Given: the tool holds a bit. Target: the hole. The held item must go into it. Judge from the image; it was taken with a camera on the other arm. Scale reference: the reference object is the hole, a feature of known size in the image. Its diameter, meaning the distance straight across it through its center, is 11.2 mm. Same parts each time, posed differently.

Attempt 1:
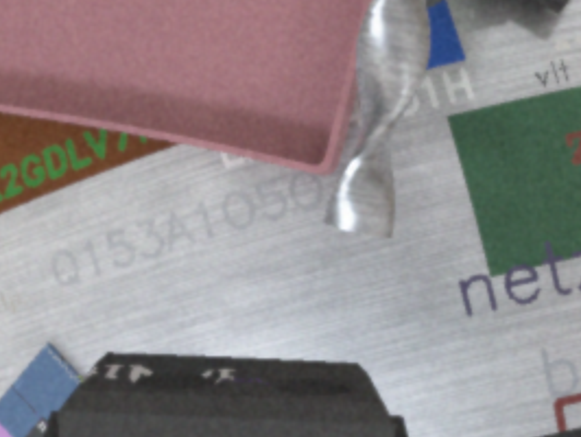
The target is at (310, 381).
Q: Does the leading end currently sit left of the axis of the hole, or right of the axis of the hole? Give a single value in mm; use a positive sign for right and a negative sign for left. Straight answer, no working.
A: 5
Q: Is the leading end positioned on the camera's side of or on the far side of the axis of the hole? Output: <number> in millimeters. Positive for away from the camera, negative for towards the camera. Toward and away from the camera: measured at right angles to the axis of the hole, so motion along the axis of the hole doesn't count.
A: 2
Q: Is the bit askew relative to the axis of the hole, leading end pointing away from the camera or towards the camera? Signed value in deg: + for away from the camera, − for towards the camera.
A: 7

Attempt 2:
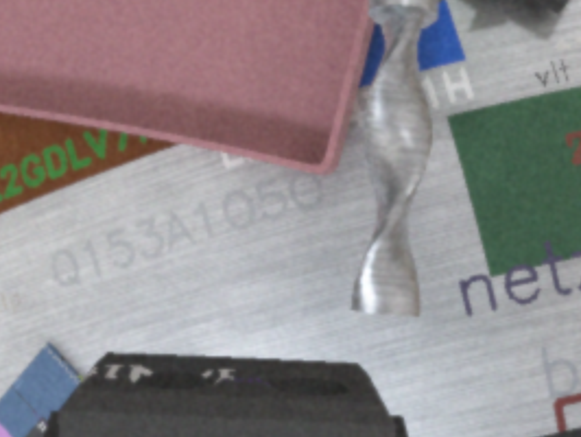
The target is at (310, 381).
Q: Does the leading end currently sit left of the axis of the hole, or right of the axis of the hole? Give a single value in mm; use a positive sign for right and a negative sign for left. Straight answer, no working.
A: 9
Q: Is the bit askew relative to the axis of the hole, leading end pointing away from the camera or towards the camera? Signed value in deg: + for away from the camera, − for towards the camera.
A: -5

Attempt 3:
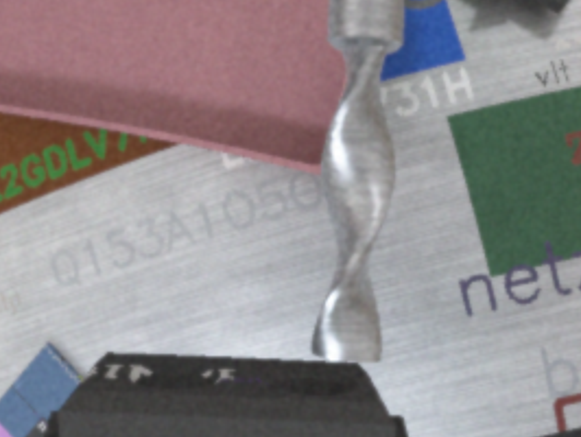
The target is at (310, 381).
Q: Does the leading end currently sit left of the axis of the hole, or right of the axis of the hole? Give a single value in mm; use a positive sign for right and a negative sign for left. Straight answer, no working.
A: 5
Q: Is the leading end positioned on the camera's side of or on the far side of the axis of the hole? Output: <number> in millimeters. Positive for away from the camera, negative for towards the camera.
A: -2
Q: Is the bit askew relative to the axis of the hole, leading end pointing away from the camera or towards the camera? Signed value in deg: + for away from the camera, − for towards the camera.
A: 2

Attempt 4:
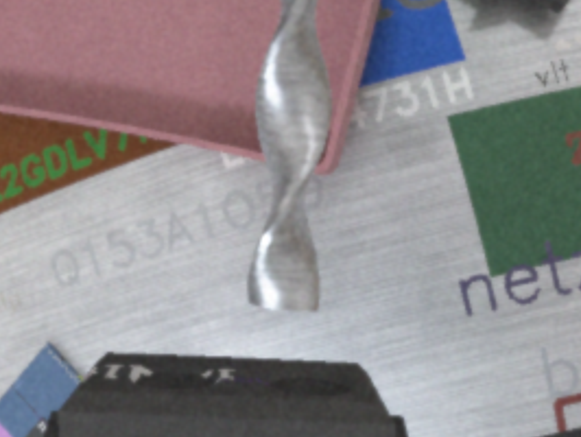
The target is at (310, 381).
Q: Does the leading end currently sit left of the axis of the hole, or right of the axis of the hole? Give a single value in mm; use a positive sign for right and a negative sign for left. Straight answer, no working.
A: -4
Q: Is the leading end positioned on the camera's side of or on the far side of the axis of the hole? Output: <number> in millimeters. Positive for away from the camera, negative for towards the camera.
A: -4
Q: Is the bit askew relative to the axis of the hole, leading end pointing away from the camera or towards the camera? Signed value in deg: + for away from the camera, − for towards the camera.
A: 3
